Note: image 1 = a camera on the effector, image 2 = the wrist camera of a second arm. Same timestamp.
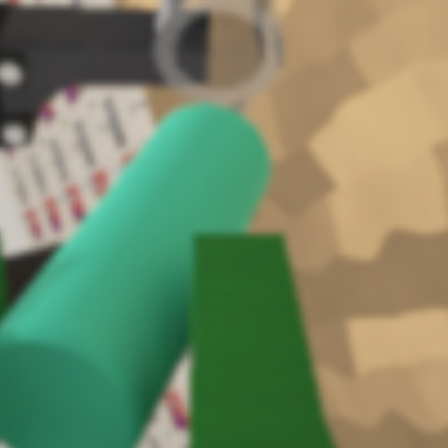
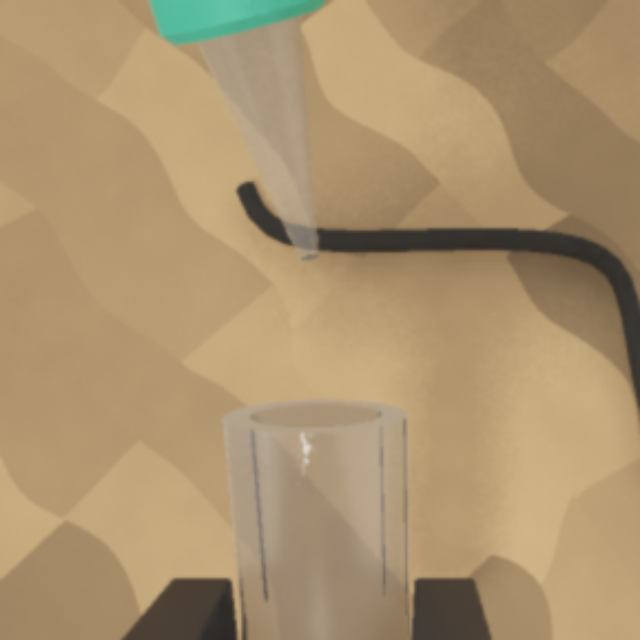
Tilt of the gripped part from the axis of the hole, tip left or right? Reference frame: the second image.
right
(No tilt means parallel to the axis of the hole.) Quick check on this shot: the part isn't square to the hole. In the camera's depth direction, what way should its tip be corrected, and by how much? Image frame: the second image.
Toward the camera, 13°
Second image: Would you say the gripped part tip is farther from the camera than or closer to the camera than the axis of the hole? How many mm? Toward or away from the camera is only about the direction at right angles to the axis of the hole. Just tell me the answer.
farther, 4 mm
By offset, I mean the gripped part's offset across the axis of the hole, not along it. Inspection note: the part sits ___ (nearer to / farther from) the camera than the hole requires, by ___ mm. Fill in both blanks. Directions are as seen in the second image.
Farther from, 4 mm
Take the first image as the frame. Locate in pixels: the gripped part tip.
(245, 103)
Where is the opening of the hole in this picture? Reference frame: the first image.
(219, 51)
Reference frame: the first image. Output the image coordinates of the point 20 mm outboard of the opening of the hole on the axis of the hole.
(220, 112)
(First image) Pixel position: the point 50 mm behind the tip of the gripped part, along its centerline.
(160, 240)
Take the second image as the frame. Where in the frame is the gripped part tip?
(309, 257)
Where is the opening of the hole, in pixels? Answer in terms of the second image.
(316, 415)
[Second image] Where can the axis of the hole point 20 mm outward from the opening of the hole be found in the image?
(306, 238)
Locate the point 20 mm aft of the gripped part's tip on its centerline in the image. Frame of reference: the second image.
(258, 64)
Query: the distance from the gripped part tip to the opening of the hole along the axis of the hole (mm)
18 mm
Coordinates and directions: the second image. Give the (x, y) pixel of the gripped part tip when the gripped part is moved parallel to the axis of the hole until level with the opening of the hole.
(317, 409)
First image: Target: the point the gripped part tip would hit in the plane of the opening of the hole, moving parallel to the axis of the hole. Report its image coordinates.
(242, 50)
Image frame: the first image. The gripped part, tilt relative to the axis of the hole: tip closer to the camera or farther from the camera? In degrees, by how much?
farther, 12°
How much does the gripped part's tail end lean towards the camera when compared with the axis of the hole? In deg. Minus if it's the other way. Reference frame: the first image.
+12
